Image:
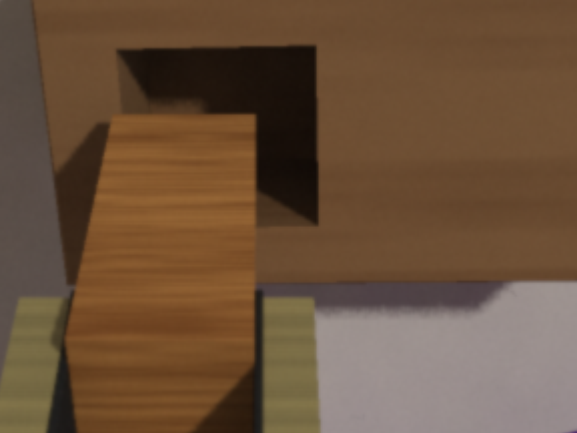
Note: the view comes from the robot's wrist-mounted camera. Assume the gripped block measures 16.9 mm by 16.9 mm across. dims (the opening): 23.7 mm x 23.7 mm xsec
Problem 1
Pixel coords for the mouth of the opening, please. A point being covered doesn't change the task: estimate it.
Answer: [220, 140]
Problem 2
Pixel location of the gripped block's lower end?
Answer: [186, 173]
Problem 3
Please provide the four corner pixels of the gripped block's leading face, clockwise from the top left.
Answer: [112, 113], [255, 113], [255, 230], [122, 230]
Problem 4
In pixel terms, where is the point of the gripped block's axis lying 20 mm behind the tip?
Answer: [177, 273]
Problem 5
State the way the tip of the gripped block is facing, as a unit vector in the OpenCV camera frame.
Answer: [0.00, -0.57, 0.82]
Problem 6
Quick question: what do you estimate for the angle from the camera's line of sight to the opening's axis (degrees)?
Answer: 22.7
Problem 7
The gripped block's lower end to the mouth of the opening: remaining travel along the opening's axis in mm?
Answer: 1.8 mm
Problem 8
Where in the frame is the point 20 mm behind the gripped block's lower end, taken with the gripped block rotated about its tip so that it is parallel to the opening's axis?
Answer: [167, 249]
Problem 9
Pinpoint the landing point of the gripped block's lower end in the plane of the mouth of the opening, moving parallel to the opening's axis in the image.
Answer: [188, 168]
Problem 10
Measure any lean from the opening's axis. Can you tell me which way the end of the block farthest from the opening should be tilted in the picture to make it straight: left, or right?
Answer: Left
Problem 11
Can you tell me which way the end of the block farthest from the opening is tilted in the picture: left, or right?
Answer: Right
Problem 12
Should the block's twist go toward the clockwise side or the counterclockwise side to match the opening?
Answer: counterclockwise
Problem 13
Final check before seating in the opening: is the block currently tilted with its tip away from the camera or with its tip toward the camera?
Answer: It is tilted with its tip 7.6° toward the camera.
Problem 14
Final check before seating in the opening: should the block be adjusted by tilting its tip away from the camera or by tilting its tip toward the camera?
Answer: It should be adjusted by tilting its tip 7.6° away from the camera.
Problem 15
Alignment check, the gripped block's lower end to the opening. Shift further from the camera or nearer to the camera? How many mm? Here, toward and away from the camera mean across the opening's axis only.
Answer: 4.6 mm nearer
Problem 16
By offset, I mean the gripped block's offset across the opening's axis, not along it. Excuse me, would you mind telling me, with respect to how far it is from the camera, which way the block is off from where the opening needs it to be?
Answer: Too far from the camera
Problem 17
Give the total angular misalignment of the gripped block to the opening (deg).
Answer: 8.9
